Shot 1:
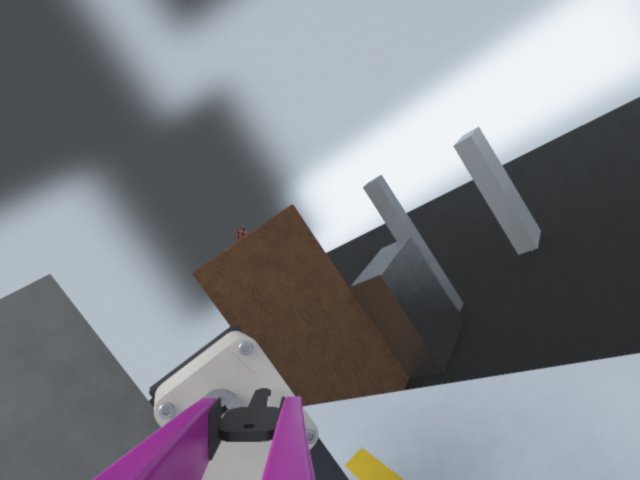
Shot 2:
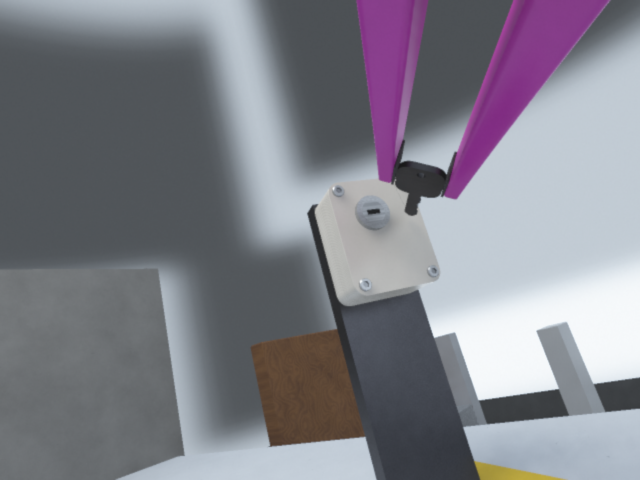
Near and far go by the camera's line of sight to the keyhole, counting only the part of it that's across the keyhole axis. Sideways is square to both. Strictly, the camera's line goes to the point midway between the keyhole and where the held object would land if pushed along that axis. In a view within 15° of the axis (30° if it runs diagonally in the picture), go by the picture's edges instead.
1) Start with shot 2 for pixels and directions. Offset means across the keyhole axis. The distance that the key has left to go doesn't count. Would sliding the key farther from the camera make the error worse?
Yes

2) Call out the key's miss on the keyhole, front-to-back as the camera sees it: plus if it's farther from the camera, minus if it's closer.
+15.5 mm

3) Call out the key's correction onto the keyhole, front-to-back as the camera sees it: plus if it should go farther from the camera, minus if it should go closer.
-15.5 mm

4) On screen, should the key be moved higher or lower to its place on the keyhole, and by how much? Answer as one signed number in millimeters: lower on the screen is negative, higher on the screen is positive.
+14.4 mm

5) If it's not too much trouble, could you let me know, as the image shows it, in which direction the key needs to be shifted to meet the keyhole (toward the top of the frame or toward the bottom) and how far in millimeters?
Toward the top of the frame, 14.4 mm

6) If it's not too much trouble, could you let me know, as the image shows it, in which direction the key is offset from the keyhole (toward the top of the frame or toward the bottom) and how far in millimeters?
Toward the bottom of the frame, 14.4 mm

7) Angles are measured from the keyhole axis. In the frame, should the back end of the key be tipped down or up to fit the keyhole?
down

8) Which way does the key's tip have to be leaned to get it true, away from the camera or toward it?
Toward

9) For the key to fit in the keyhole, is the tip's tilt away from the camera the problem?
Yes

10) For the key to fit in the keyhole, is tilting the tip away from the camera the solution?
No

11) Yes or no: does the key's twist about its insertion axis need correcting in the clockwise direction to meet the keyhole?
No

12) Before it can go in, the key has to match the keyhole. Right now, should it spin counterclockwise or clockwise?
counterclockwise
